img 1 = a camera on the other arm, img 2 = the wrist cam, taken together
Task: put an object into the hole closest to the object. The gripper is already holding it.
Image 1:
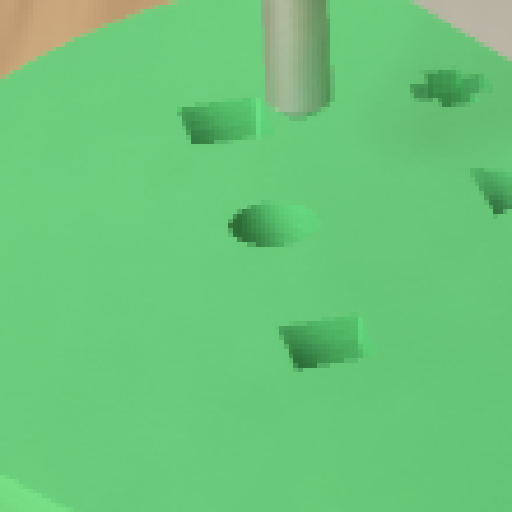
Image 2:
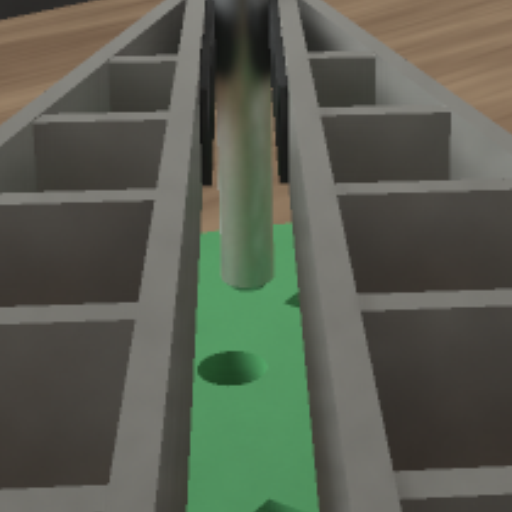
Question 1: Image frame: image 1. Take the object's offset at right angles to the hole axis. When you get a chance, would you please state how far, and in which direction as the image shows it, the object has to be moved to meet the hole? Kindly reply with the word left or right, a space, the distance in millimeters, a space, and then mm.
left 3 mm
